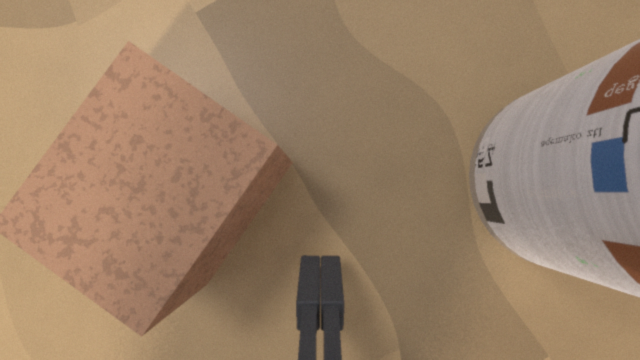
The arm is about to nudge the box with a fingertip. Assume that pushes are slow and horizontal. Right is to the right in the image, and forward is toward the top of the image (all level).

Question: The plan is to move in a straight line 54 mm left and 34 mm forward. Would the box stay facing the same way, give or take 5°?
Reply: Yes.

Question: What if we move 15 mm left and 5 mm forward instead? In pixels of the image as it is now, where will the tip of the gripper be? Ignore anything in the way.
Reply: (280, 255)
